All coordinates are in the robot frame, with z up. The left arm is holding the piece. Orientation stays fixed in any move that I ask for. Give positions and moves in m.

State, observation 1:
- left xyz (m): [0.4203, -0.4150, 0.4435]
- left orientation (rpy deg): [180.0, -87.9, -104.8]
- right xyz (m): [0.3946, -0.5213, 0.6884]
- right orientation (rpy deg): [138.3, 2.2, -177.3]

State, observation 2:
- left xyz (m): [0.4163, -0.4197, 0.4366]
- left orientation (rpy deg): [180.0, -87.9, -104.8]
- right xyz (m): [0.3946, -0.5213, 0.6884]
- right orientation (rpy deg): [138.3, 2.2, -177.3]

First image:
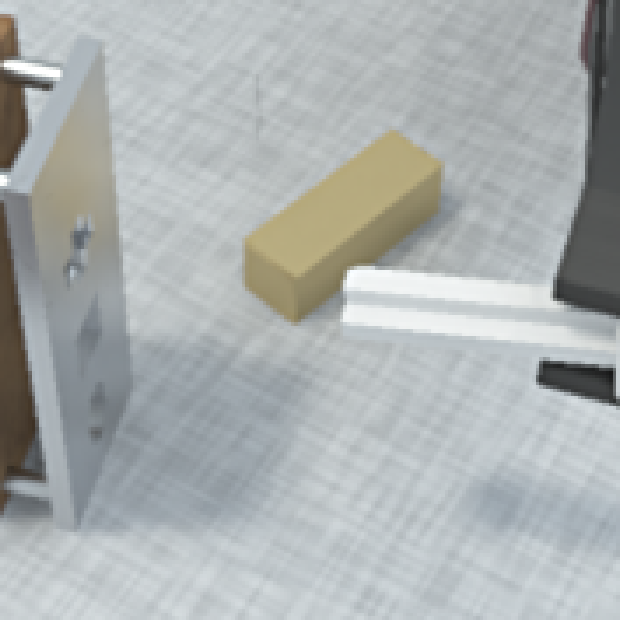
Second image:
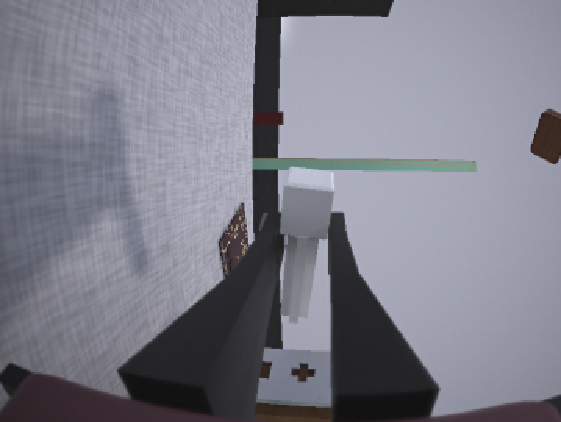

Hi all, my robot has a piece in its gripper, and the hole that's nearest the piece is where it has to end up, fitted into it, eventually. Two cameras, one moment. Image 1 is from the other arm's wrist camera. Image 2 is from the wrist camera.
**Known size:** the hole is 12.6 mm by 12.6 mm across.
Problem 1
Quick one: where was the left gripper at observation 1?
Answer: [0.4203, -0.4150, 0.4435]
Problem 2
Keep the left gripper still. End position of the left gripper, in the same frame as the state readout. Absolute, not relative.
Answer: [0.4163, -0.4197, 0.4366]
